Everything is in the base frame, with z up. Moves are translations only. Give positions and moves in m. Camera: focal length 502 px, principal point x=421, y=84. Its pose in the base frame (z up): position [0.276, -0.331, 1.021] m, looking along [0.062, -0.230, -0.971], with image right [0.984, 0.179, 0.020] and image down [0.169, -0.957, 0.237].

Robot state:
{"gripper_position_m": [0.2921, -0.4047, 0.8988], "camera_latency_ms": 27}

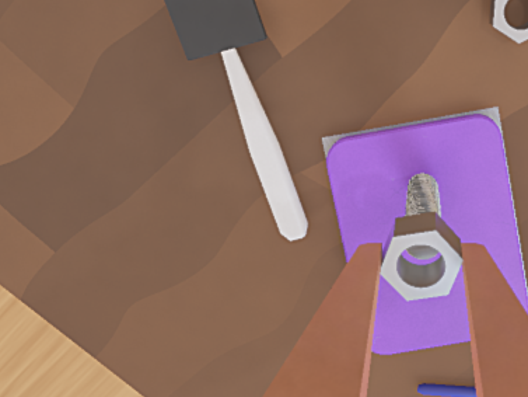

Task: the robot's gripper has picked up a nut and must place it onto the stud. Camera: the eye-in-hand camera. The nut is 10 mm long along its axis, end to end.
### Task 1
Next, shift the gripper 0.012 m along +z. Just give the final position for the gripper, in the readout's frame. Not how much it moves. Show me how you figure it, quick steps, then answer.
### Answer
Now at [0.2921, -0.4047, 0.8988]
Move by [0.0000, 0.0000, 0.0120]
x: 0.2921 + 0.0000 = 0.2921
y: -0.4047 + 0.0000 = -0.4047
z: 0.8988 + 0.0120 = 0.9108
Answer: [0.2921, -0.4047, 0.9108]
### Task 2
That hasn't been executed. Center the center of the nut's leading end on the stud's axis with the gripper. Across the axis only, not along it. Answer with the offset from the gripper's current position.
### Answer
[0.0007, -0.0012, 0.0002]
